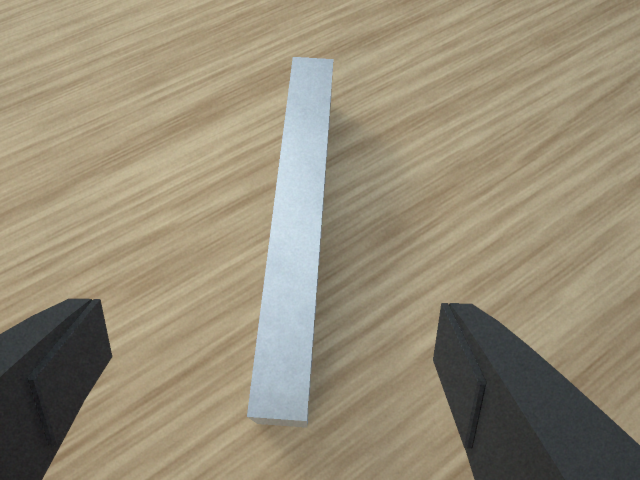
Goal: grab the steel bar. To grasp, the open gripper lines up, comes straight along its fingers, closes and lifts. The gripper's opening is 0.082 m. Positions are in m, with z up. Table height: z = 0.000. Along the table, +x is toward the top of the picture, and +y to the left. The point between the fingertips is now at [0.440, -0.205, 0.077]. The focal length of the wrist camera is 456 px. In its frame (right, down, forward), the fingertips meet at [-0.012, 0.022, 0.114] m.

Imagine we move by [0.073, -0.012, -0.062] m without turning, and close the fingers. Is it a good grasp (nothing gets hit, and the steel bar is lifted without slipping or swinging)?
Yes.
